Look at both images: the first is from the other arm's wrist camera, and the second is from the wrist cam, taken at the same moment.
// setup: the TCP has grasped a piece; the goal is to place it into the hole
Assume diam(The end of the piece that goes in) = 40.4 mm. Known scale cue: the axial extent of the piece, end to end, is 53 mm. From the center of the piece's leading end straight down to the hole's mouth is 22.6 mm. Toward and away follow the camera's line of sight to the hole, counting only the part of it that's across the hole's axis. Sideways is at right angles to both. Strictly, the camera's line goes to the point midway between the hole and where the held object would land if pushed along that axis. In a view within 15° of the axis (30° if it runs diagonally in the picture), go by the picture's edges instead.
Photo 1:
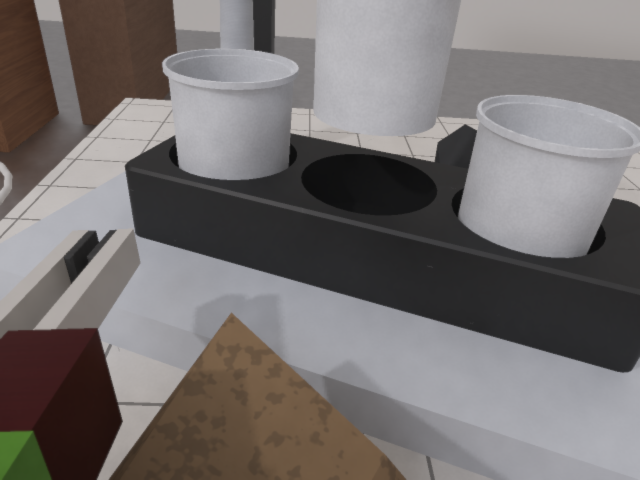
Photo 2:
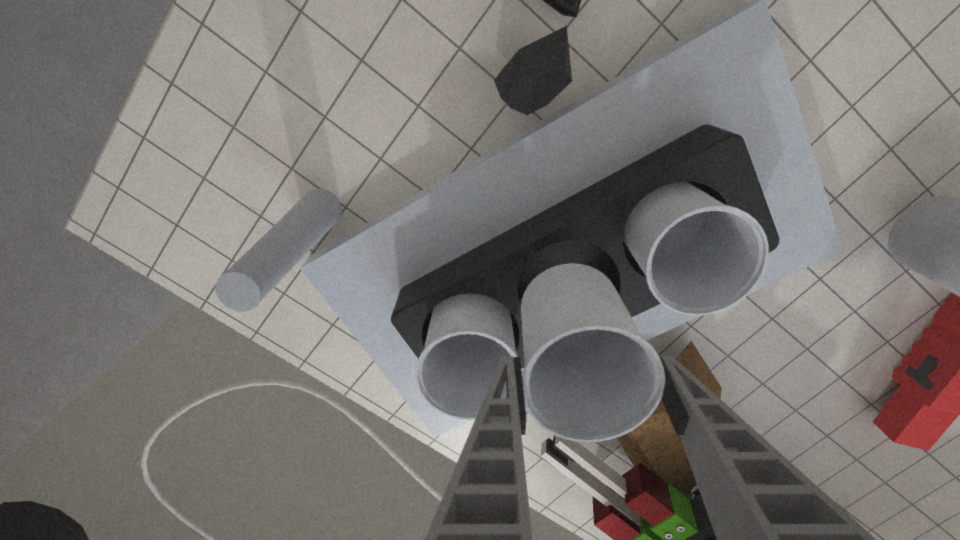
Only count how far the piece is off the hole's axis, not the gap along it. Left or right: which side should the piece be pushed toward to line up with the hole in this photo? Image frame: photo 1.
right
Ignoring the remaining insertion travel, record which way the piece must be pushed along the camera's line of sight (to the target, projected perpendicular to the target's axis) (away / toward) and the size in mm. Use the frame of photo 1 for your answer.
Toward, 3.9 mm
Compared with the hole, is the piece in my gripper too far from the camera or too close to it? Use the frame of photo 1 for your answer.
It's too far from the camera.
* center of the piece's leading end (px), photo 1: (374, 114)
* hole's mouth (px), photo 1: (368, 181)
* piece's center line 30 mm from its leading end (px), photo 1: (385, 16)
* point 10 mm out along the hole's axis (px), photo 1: (372, 154)
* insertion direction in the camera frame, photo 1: [-0.07, 0.84, 0.54]
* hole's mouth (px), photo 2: (568, 288)
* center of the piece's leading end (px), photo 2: (569, 307)
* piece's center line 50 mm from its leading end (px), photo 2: (590, 381)
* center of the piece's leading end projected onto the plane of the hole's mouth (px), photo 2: (561, 284)
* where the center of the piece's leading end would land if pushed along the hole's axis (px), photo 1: (366, 176)
